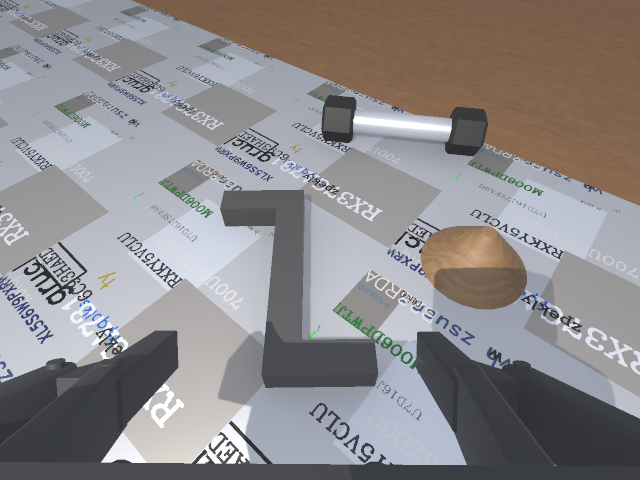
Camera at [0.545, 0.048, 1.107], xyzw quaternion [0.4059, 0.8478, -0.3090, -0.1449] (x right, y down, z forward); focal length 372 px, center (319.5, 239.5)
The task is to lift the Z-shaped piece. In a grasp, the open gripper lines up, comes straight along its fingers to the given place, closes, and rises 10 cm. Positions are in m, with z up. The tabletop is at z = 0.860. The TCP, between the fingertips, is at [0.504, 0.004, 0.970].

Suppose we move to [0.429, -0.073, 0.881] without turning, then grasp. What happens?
It's held firmly, and lifts cleanly.

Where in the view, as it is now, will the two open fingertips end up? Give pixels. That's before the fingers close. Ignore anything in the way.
[231, 263] and [354, 263]
